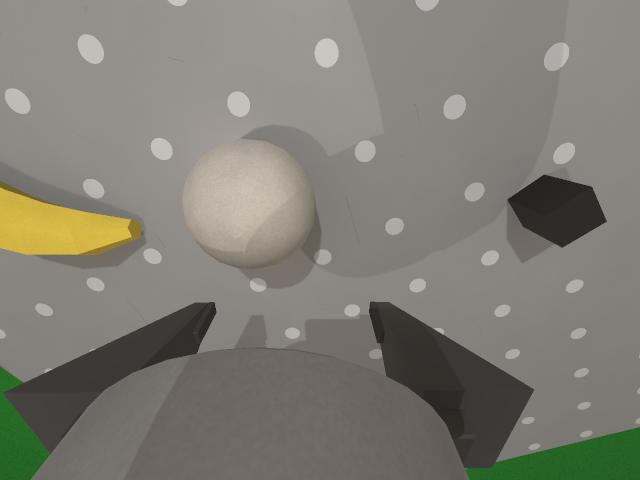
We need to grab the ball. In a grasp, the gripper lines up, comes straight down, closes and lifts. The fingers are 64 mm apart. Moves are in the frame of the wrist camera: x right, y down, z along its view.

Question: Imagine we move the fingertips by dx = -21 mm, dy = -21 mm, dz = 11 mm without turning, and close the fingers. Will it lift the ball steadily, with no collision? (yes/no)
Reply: no

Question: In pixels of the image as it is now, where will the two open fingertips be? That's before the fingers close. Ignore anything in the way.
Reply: (181, 254) and (320, 254)

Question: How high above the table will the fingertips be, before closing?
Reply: 42 mm

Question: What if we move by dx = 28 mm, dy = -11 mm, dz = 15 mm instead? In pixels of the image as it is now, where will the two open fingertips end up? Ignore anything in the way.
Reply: (287, 275) and (422, 275)

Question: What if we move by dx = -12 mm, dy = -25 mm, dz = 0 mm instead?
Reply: (187, 246) and (340, 246)

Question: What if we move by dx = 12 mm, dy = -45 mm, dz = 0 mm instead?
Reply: (245, 197) and (398, 198)

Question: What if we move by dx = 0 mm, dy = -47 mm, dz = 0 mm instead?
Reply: (216, 195) and (369, 195)
